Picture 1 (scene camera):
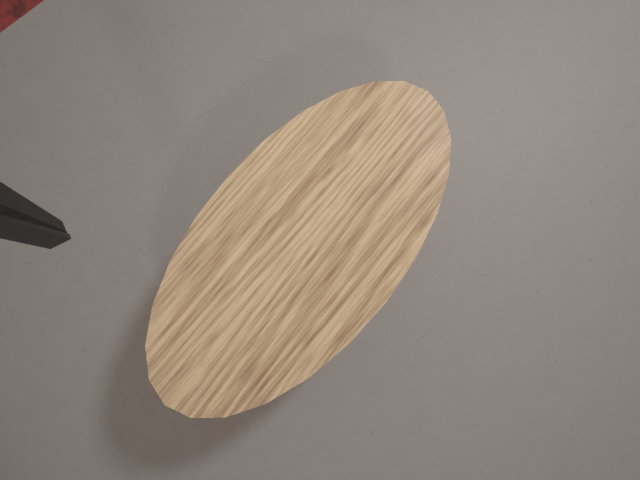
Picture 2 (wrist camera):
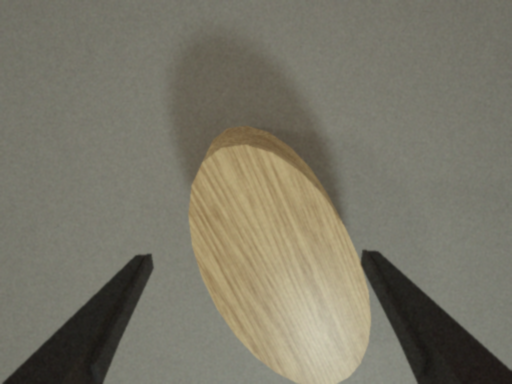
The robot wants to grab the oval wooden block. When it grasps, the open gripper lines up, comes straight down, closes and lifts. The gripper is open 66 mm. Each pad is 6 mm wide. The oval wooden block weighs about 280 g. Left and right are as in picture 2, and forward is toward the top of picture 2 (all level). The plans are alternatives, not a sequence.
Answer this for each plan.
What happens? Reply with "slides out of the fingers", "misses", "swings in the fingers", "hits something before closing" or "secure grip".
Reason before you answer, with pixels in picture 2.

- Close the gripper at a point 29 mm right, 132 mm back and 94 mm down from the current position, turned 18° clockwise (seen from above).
Open fingertips: [251, 330] and [337, 350]
Their height above the table: 10 mm
Way in: clear.
The fingers overlap it by 34 mm from their tips.
They meet a corner or a slope.
That's too steep for friction to hold.
Answer: slides out of the fingers

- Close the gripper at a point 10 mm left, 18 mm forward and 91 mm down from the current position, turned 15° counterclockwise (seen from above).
Open fingertips: [179, 152] and [296, 119]
Their height above the table: 13 mm
Way in: clear.
The fingers overlap it by 30 mm from their tips.
They meet a corner or a slope.
That's too steep for friction to hold.
Answer: slides out of the fingers
